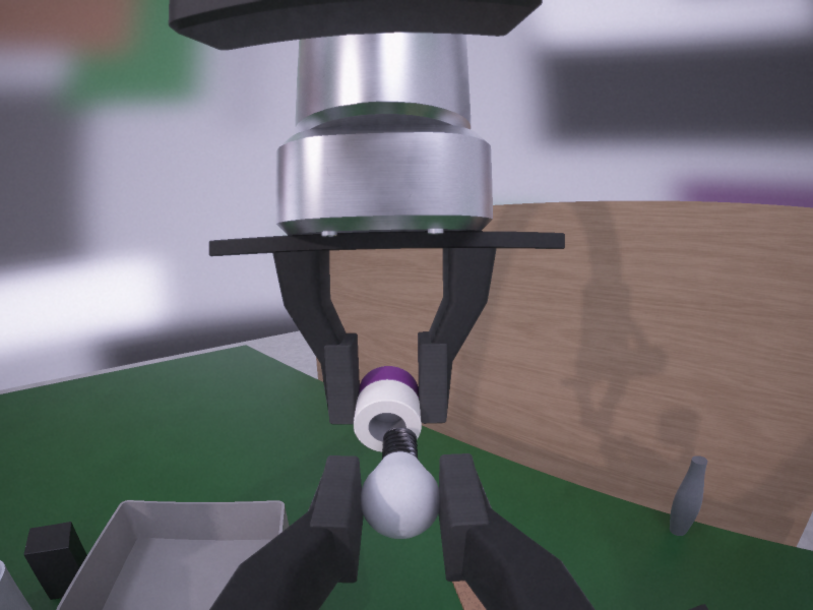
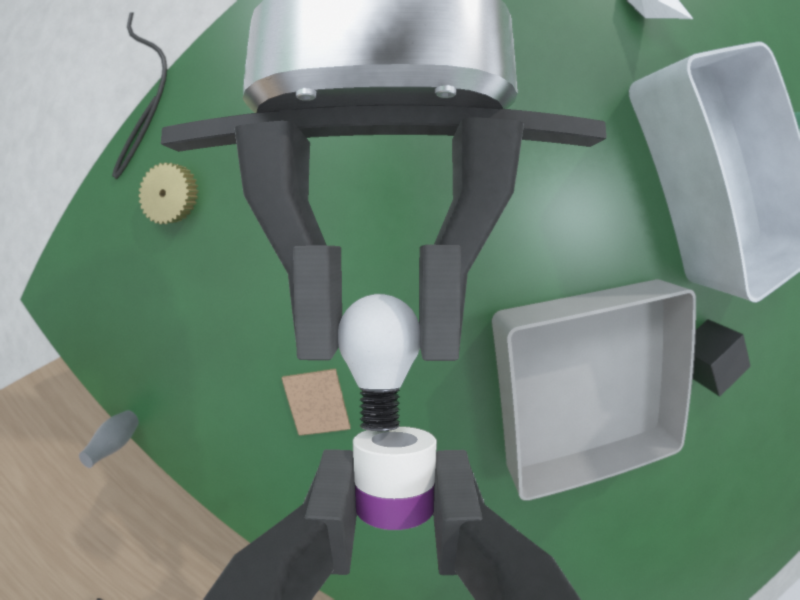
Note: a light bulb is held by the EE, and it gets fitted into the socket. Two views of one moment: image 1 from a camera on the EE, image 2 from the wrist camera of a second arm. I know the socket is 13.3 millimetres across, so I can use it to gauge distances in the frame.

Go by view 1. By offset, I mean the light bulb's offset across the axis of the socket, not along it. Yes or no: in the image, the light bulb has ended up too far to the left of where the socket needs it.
No

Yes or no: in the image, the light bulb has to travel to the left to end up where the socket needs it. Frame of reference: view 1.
Yes

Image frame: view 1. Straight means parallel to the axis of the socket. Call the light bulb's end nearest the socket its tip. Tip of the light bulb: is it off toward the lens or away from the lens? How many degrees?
Toward the lens, 6.5°

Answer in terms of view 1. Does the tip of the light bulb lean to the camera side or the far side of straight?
It leans to the camera side, by 6.5°.

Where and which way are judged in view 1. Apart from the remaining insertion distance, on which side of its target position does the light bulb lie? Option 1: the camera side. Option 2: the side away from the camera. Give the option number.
2

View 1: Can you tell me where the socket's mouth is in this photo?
[387, 427]

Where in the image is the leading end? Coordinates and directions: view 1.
[399, 438]

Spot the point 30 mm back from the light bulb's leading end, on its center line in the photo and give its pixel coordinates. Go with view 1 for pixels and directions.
[400, 509]

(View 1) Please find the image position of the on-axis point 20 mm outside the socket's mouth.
[385, 466]

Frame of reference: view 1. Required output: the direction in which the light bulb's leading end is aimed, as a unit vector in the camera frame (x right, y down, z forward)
[-0.02, -0.48, 0.88]

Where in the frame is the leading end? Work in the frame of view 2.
[379, 427]

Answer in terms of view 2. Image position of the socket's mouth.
[394, 439]

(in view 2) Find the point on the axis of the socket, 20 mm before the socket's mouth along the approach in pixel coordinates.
[394, 371]

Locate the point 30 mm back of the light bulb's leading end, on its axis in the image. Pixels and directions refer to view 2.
[379, 324]

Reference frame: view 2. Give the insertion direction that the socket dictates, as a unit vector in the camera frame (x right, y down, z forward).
[0.00, 1.00, 0.04]

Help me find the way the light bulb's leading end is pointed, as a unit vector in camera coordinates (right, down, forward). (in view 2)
[0.00, 1.00, -0.07]

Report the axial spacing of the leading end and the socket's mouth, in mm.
2.8 mm

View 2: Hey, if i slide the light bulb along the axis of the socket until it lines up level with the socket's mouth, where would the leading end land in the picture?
[380, 436]

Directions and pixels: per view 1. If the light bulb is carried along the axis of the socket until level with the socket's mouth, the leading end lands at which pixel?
[399, 433]
